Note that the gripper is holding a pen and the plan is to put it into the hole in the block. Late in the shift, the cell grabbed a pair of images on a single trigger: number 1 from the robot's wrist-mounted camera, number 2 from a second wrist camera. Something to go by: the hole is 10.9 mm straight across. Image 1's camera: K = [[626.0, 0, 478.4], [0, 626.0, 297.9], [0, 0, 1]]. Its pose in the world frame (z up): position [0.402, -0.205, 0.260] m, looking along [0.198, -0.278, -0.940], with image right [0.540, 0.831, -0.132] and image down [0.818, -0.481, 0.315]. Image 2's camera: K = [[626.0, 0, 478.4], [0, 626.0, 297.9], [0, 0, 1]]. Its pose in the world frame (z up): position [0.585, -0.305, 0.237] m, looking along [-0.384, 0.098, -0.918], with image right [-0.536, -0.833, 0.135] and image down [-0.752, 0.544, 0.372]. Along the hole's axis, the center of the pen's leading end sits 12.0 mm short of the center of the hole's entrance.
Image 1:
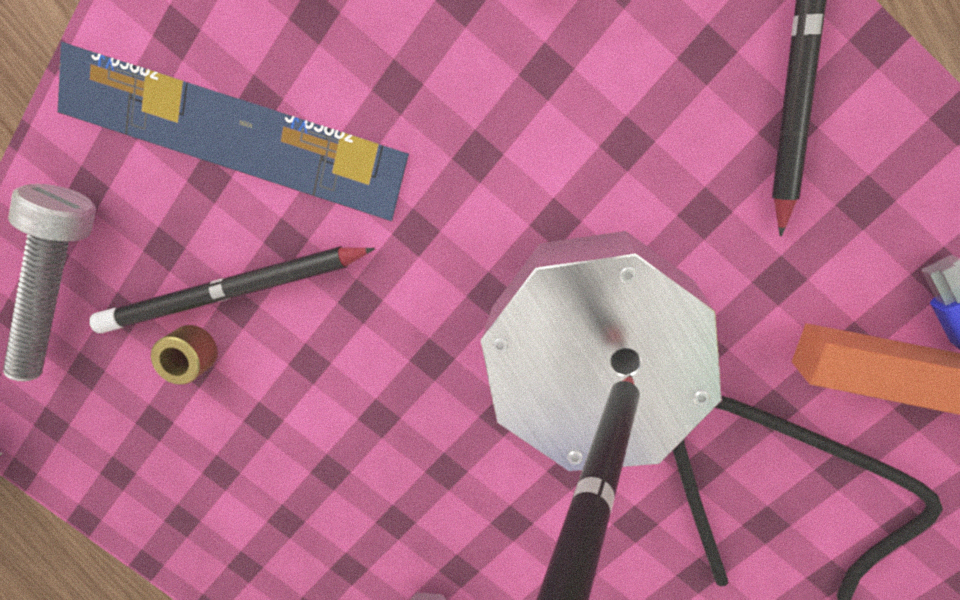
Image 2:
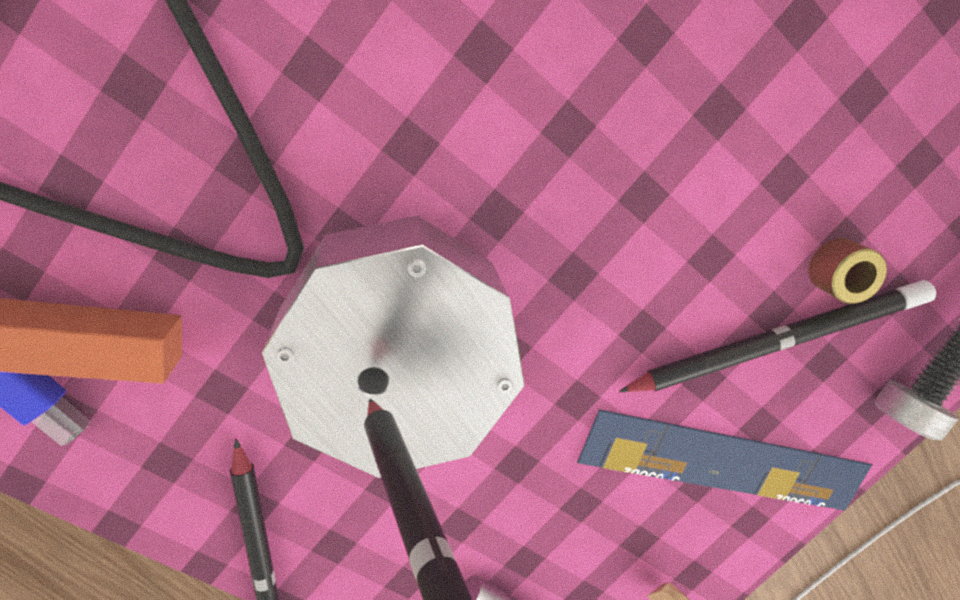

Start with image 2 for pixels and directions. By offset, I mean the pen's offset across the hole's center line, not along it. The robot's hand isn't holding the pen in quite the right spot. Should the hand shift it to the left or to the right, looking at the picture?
It should shift it to the right.
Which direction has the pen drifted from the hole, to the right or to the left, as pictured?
It has drifted to the left.
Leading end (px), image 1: [630, 375]
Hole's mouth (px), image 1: [625, 362]
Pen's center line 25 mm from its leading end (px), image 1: [620, 407]
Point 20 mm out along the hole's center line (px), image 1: [630, 385]
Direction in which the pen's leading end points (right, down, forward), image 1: [0.34, -0.30, 0.89]
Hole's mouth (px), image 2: [373, 381]
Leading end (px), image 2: [370, 399]
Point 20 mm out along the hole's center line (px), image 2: [372, 412]
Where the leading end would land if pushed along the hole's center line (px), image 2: [371, 381]
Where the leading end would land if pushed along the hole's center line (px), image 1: [627, 362]
